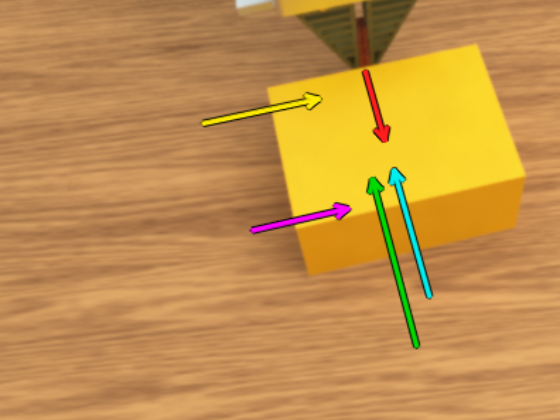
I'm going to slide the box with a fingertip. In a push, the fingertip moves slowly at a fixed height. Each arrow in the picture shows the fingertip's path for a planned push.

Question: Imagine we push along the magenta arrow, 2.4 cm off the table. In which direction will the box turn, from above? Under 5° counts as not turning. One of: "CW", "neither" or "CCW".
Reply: CCW
